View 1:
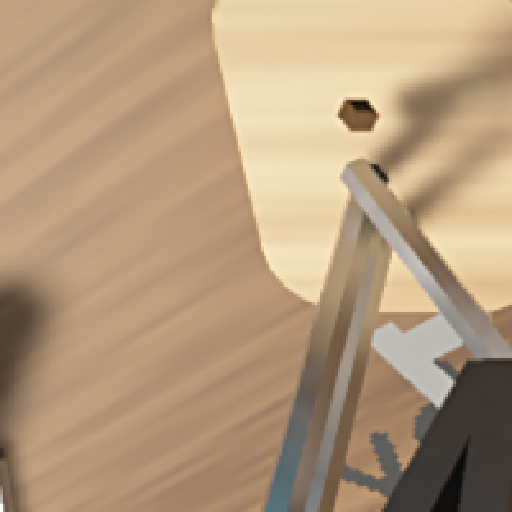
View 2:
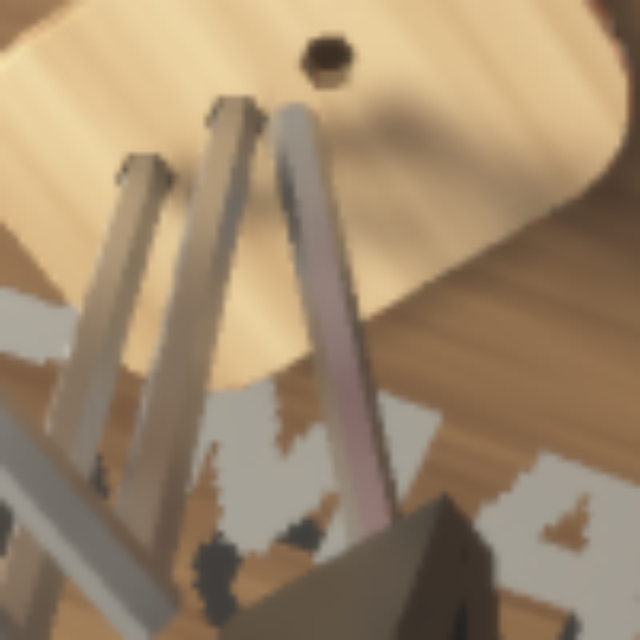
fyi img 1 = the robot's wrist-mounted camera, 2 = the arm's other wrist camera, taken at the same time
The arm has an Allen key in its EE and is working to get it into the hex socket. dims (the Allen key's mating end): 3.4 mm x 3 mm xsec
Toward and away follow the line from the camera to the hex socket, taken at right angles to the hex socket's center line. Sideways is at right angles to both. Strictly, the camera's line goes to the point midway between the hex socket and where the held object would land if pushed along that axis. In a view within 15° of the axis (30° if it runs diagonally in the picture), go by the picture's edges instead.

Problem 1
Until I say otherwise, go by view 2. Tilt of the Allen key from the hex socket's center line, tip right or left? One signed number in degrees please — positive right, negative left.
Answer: -16

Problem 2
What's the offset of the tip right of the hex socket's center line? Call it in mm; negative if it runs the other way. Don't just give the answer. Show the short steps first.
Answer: Tip at (292, 115), hex socket at (329, 62)
Gap along the axis ≈ 5.5 mm
Pushed straight in, it lands at (297, 85)
Its miss has a component of 28.0 px left
Scale that way ≈ 15.3 px/mm
Offset = 28.0 / 15.3 = 1.8 mm
Answer: -1.8

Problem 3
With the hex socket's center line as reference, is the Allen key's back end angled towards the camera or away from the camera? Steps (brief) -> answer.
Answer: Tip at (292, 115)
20 mm back along its center line: (345, 384)
If it were straight, that would be at (269, 246)
The difference has a component of 153.1 px away from the camera
At about 15.41 px/mm, that's 153.1 / 15.41 = 9.9 mm
Its back end leans asin(9.9 / 20) = 30° that way, so its tip points towards the camera
Answer: away

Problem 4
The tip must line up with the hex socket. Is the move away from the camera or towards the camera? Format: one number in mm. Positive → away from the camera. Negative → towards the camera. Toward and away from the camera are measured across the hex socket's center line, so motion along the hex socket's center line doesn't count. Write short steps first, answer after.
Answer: View 2: tip at (292, 115), hex socket at (329, 62)
View 1: tip at (355, 170), hex socket at (358, 115)
Let g be the gap along the axis, d the offset away from view 2's camera, and s the offset to the right in view 2
s ≈ -1.8 mm
In view 2 it looks 3.7 mm out along the axis: 0.35 g + 0.94 d + 0.02 s = 3.7
In view 1 it looks 5.1 mm out along the axis: 0.56 g + 0.31 d - 0.77 s = 5.1
Solving: g = 5.6 mm, d = 1.9 mm
Answer: -1.9
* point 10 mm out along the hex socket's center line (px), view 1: (341, 174)
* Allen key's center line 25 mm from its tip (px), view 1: (483, 338)
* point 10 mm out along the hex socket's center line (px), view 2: (321, 118)
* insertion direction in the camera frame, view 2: [0.00, -0.62, 0.79]
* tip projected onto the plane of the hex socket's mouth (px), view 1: (363, 138)

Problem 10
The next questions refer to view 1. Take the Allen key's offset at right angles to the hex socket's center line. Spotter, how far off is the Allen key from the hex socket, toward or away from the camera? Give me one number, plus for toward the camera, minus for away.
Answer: -2.4 mm

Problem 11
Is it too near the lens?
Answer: No
